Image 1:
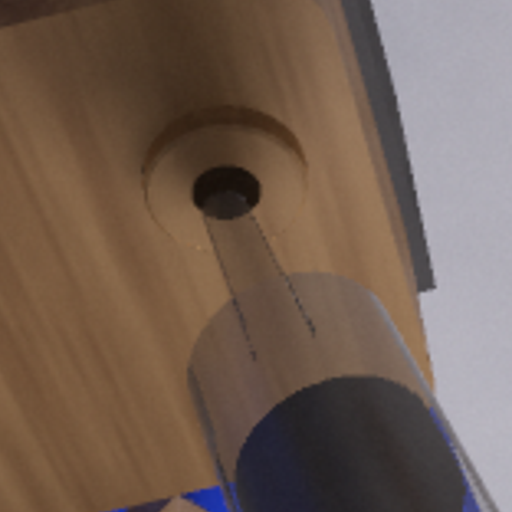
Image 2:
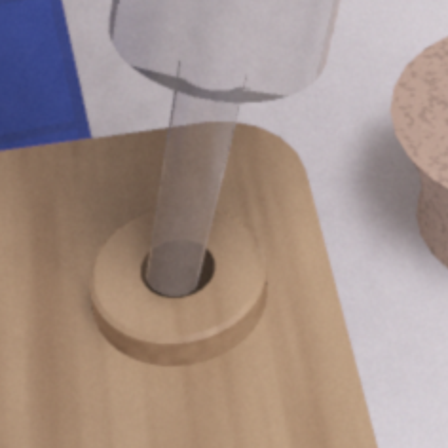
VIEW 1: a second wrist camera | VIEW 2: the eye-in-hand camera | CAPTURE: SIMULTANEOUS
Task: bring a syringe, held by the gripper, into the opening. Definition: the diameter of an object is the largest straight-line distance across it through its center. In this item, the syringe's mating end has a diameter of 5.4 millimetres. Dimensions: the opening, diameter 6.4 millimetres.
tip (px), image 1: [224, 211]
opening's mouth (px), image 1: [226, 192]
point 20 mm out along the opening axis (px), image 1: [234, 348]
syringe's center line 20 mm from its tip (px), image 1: [279, 333]
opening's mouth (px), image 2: [177, 268]
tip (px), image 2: [172, 277]
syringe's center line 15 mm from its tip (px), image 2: [200, 133]
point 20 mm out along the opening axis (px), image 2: [160, 93]
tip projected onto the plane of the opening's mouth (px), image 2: [172, 283]
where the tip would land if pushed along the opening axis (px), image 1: [224, 206]
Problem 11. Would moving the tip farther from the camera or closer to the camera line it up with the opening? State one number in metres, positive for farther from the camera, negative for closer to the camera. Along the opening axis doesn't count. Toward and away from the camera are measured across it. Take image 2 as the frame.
0.002
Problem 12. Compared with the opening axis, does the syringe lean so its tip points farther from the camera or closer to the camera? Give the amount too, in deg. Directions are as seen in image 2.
6° closer
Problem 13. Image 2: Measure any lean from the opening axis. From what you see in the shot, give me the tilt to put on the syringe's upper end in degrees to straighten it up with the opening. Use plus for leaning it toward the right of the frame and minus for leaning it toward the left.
-13°
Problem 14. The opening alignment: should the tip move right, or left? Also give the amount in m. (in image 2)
0.001 m right
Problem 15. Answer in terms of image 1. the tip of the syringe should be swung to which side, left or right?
right
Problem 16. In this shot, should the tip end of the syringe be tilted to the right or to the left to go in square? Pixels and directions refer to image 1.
It should be tilted to the right.
